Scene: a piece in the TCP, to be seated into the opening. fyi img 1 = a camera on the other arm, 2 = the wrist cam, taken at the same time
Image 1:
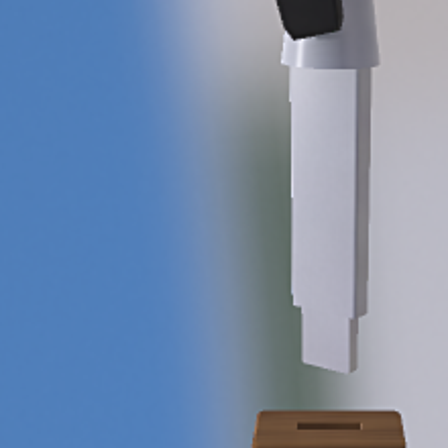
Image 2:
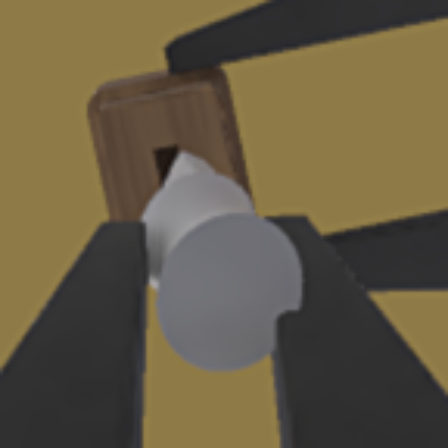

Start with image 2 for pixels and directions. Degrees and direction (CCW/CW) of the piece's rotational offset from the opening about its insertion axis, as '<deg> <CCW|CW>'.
35.8 CW
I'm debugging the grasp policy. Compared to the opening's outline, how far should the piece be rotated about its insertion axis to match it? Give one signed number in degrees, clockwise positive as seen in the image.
-35.8°
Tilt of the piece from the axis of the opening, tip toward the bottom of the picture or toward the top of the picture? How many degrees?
down, 1.1 degrees
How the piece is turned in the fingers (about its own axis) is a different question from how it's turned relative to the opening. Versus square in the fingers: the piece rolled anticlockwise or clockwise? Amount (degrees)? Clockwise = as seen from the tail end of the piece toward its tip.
clockwise, 26.0 degrees
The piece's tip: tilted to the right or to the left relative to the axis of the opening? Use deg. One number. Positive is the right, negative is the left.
-4.3
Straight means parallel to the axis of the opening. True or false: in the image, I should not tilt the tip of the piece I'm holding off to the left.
True
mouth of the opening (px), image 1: (329, 426)
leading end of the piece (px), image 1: (329, 366)
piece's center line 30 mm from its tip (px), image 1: (330, 121)
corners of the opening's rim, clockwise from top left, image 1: (297, 422), (360, 422), (361, 429), (296, 429)
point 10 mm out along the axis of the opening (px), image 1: (329, 350)
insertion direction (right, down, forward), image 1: [0.00, 0.92, 0.38]
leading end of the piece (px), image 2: (171, 192)
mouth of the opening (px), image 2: (172, 183)
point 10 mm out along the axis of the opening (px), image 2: (171, 195)
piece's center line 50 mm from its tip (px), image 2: (210, 260)
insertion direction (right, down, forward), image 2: [0.01, -0.13, 0.99]
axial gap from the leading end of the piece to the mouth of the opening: 8.0 mm
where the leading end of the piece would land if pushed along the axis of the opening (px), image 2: (171, 182)
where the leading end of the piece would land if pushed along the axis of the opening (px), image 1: (329, 426)
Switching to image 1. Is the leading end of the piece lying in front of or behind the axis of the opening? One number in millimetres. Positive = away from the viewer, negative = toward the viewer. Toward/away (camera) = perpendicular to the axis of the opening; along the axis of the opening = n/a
+0.1
